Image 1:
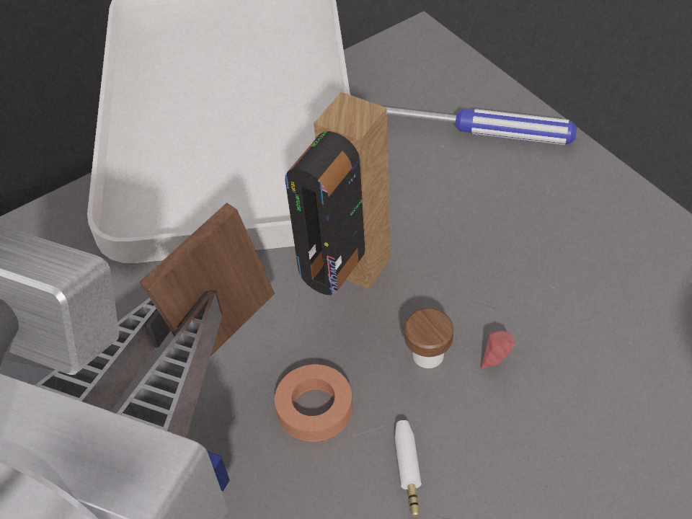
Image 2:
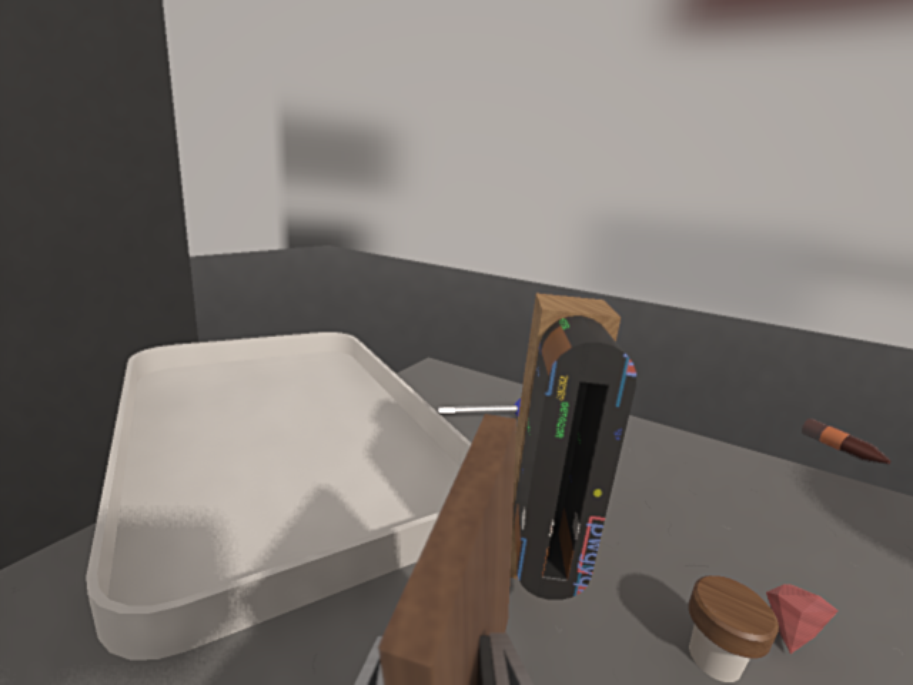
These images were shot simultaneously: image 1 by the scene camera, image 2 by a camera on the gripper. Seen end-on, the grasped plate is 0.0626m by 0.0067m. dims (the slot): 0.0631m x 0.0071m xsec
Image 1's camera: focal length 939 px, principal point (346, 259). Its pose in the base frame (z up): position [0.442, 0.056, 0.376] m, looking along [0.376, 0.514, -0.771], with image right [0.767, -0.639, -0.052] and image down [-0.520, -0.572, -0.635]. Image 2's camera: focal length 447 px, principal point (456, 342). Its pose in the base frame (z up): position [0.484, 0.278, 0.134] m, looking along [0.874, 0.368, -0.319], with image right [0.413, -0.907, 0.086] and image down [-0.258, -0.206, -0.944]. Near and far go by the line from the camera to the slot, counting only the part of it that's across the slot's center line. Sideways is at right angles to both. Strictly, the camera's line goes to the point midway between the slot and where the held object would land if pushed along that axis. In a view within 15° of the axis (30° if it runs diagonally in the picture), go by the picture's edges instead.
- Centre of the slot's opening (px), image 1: (313, 238)
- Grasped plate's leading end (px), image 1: (252, 250)
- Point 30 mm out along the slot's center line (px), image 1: (277, 285)
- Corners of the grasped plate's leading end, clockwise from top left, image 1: (226, 202), (237, 209), (275, 293), (265, 286)
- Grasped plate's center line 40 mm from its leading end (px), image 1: (186, 312)
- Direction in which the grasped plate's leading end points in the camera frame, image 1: [0.67, -0.66, 0.34]
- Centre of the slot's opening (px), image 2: (572, 489)
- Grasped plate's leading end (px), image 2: (498, 527)
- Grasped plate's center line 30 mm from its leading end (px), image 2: (460, 655)
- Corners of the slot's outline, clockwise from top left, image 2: (579, 382), (608, 385), (567, 580), (542, 577)
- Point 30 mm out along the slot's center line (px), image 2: (595, 578)
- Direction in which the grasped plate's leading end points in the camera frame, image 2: [0.30, -0.40, 0.86]
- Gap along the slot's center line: 19 mm
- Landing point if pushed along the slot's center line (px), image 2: (498, 479)
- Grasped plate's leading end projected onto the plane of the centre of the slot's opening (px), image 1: (275, 222)
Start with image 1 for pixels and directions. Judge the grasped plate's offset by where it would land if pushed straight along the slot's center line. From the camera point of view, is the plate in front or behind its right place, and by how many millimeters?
Behind, 10 mm
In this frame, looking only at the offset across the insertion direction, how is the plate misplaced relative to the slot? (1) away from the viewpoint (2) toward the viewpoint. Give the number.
1
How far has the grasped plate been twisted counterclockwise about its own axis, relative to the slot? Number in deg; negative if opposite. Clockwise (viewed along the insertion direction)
4.9
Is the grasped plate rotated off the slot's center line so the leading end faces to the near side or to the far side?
Near side
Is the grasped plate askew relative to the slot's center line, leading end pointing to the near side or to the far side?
Near side
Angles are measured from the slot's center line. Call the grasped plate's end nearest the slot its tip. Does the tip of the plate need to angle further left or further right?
Further left
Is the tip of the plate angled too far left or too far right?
Too far right
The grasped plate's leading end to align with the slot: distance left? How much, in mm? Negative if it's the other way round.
-18
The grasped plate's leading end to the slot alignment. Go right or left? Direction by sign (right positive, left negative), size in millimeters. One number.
18
